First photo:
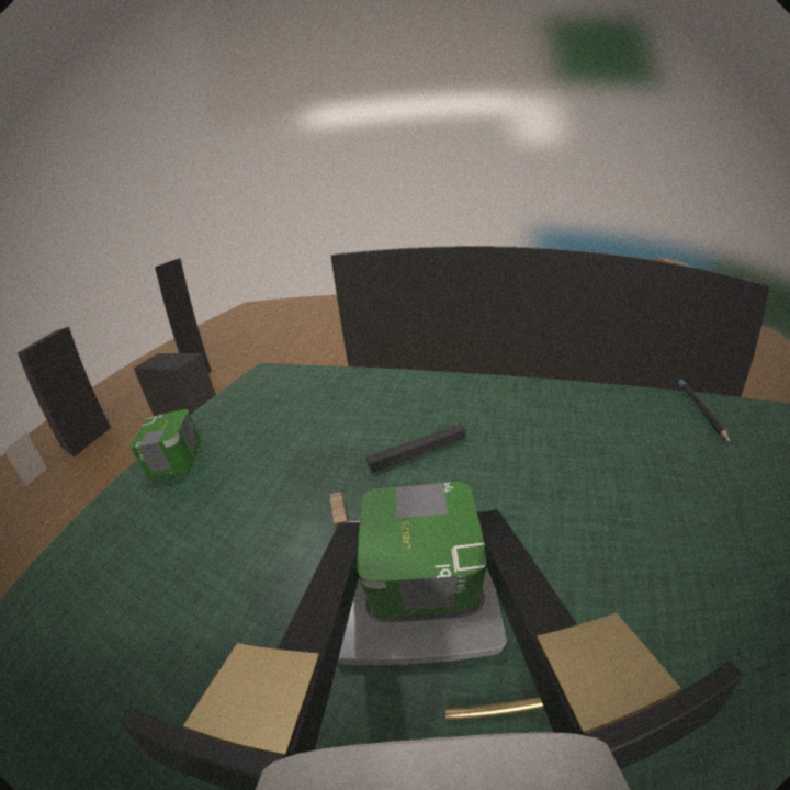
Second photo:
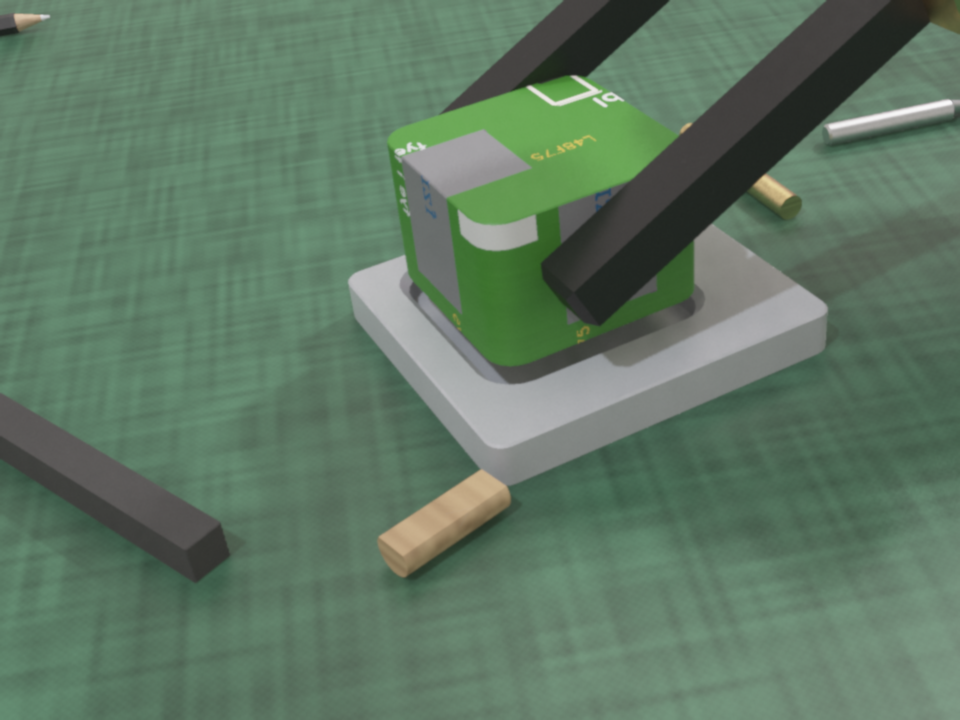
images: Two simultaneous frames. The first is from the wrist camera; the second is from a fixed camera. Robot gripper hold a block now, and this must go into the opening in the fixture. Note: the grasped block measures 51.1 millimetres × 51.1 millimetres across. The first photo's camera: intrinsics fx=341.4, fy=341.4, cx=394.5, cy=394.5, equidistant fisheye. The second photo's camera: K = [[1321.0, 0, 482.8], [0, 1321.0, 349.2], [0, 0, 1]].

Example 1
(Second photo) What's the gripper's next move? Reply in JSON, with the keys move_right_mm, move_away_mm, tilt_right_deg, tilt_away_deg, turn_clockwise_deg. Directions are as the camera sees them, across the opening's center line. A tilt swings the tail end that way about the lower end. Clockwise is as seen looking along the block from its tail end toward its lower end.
{"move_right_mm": -0.1, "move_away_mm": 0.1, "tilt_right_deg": 0, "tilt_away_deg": 0, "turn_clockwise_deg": 0}
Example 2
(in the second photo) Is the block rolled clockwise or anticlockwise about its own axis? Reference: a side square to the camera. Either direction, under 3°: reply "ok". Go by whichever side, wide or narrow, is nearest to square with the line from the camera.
Anticlockwise
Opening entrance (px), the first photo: (422, 570)
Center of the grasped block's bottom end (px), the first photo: (422, 568)
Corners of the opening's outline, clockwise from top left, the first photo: (372, 534), (466, 526), (482, 610), (369, 619)
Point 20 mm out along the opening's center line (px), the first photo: (421, 549)
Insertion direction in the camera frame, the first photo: [0.10, 0.87, 0.49]
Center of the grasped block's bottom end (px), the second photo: (547, 279)
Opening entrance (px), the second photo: (547, 289)
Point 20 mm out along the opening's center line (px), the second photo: (541, 213)
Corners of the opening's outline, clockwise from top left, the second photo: (397, 276), (586, 208), (709, 303), (501, 387)
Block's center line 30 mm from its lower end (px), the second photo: (536, 161)
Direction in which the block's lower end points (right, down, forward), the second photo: [0.10, 0.81, 0.58]
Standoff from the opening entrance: 3 mm
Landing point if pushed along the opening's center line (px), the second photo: (548, 289)
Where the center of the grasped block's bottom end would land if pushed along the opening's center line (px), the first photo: (422, 570)
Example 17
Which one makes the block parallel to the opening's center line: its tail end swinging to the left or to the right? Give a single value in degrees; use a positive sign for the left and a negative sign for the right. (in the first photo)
0
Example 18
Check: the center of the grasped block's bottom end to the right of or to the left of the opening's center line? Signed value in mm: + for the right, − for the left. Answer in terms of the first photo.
0
